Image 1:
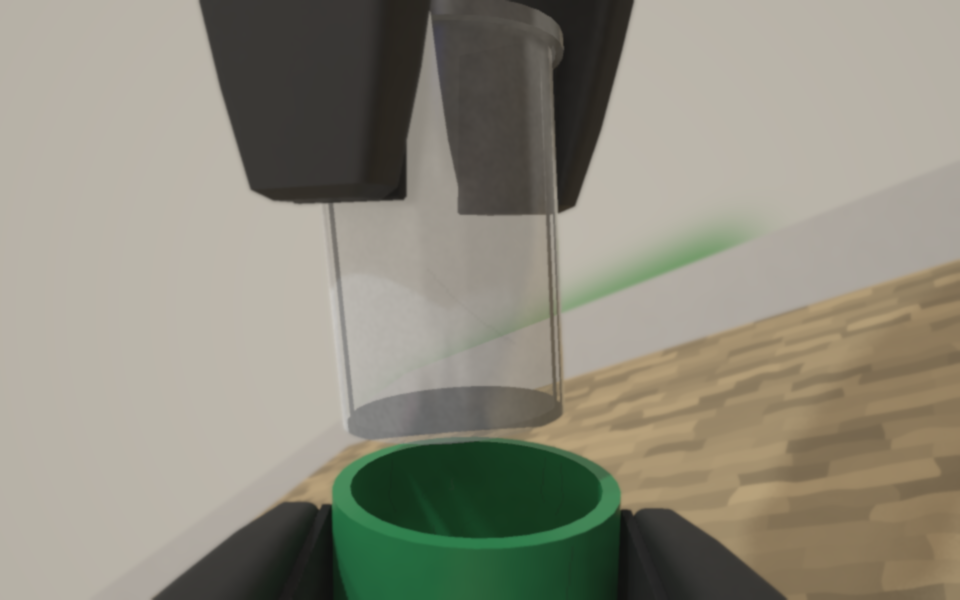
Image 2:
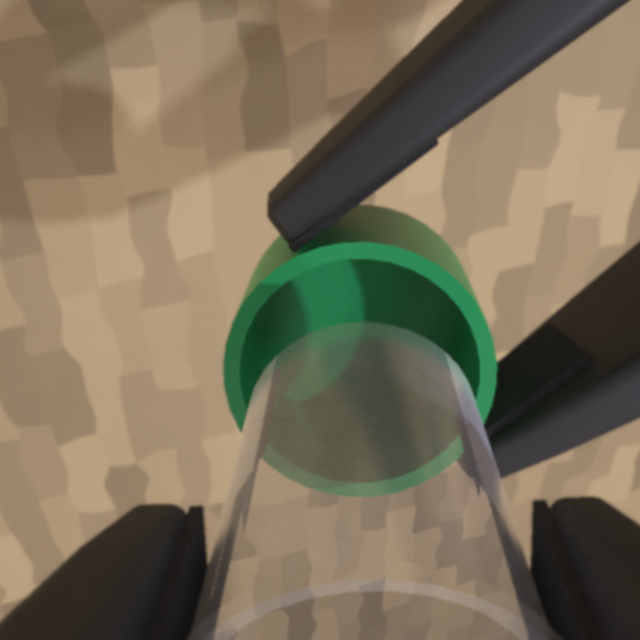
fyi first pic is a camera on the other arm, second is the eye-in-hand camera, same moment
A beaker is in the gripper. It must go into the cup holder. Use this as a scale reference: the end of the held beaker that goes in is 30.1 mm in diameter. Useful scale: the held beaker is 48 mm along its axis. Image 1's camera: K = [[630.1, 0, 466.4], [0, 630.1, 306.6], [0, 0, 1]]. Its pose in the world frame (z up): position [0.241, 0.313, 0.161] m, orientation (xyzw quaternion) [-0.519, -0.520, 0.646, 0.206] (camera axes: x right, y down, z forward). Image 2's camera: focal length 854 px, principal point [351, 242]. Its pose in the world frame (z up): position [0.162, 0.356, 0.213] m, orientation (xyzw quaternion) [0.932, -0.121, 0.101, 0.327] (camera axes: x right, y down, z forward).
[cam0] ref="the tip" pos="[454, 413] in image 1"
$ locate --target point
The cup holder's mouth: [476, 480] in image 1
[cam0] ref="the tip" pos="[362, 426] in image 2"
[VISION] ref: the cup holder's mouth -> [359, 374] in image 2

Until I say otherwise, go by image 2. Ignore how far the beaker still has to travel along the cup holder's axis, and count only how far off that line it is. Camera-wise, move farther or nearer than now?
Nearer
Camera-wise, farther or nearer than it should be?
Farther
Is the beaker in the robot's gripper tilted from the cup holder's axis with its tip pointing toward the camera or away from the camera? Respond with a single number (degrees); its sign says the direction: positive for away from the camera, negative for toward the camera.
-5.2
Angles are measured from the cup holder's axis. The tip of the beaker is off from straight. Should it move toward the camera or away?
away
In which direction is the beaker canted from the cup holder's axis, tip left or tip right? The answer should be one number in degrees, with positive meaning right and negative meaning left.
-0.6
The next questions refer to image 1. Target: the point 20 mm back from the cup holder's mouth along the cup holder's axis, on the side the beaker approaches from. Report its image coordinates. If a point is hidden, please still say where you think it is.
[478, 334]
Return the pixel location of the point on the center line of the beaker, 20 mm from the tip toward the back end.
[444, 267]
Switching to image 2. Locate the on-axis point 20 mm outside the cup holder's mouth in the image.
[360, 442]
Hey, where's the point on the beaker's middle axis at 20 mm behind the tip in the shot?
[365, 525]
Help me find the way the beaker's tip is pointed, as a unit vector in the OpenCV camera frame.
[0.00, -0.33, 0.94]
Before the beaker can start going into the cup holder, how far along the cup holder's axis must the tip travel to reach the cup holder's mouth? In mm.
8.7 mm
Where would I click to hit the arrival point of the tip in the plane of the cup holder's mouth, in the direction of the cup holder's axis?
[362, 398]
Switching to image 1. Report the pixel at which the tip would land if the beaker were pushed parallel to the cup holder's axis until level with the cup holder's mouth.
[453, 474]
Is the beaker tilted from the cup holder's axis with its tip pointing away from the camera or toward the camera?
Toward
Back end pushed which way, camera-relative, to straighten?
Toward the camera.
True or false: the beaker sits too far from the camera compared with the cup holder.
True
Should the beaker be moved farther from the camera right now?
No
